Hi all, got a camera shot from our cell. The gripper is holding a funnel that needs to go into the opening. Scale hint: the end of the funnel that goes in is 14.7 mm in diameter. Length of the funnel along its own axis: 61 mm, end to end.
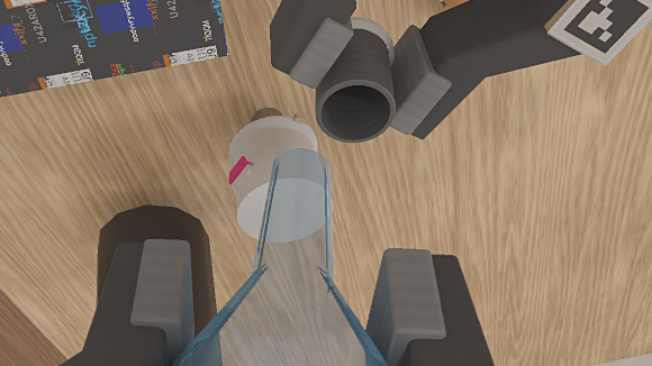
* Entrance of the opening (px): [355, 113]
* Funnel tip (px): [300, 170]
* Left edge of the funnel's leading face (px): [272, 170]
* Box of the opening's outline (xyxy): [321, 85, 390, 139]
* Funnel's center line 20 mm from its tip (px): [295, 244]
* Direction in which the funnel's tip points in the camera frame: [0.13, -0.74, 0.66]
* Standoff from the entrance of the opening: 29.5 mm
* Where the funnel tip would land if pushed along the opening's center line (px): [301, 84]
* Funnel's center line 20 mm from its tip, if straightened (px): [300, 243]
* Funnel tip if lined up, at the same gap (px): [361, 200]

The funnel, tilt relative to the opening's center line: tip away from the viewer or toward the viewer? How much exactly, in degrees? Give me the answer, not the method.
Toward, 1°

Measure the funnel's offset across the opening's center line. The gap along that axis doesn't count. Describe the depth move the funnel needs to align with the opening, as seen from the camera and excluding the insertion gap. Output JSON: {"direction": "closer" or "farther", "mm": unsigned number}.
{"direction": "farther", "mm": 9.3}

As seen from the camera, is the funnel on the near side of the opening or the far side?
near

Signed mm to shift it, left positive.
-12.1 mm

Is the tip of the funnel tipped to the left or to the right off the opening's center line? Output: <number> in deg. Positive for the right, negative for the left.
3

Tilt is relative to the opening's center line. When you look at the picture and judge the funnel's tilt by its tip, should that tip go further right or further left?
The tip should go further left.
